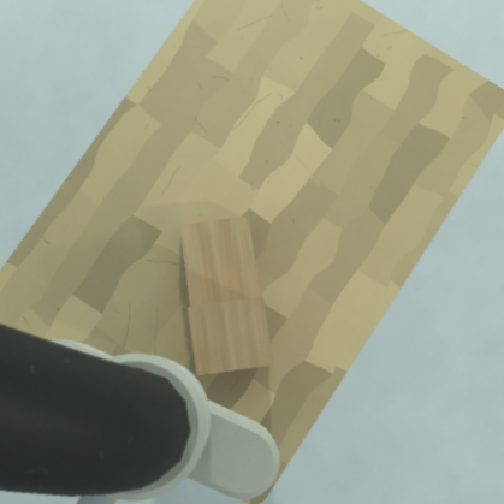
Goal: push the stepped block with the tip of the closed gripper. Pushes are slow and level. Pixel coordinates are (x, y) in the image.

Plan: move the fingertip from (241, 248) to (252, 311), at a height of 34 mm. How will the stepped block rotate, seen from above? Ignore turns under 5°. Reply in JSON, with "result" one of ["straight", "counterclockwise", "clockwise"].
{"result": "clockwise"}
